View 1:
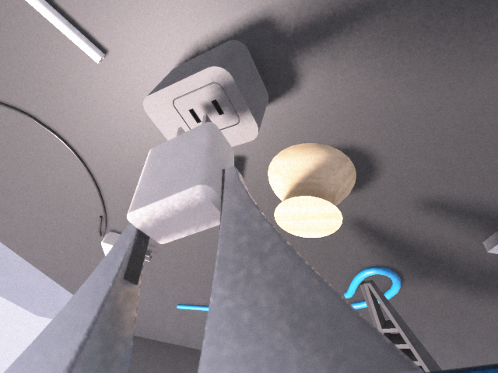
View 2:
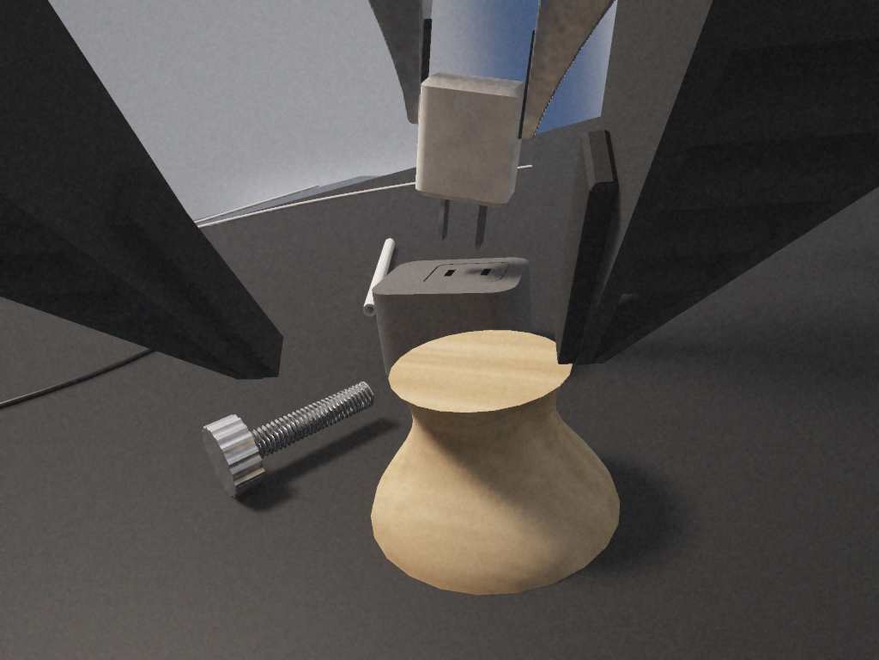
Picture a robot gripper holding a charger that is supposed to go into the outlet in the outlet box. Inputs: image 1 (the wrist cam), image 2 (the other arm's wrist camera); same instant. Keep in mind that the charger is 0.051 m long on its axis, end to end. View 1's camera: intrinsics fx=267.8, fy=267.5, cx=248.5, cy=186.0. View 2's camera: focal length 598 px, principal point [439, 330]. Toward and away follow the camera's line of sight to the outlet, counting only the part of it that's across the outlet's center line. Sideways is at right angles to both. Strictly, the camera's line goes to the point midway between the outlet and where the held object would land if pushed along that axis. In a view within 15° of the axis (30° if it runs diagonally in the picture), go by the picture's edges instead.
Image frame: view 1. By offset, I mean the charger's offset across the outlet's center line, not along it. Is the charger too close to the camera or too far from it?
Too far

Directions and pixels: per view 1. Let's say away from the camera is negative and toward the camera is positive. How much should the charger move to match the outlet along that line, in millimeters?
+1 mm

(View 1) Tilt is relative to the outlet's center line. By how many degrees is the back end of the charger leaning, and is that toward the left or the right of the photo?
11.5°, toward the right.

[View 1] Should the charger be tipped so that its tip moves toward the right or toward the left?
Its tip should move toward the right.

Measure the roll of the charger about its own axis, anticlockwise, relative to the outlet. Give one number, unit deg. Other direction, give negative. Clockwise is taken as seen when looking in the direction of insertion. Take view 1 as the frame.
0.0

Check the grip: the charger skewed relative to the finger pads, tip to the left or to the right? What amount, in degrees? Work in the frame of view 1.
0.0 degrees

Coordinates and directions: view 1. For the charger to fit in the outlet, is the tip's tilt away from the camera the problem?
Yes
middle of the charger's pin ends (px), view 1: [196, 126]
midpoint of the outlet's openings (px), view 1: [206, 111]
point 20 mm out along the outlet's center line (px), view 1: [190, 138]
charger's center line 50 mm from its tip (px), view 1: [180, 220]
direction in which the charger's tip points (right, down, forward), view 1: [-0.04, -0.72, 0.70]
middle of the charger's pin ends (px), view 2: [460, 242]
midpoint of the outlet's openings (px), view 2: [467, 272]
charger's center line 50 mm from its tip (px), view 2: [476, 81]
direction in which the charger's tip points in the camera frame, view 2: [-0.07, 0.85, 0.51]
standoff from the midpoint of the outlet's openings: 10 mm
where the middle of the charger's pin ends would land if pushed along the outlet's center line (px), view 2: [463, 272]
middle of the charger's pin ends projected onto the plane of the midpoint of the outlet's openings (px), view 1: [204, 113]

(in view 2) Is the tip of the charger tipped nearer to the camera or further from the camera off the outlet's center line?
further

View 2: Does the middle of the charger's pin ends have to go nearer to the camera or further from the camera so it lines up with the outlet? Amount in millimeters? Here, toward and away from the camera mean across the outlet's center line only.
0 mm

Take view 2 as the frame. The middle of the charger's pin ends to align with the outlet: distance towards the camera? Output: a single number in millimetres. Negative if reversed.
0
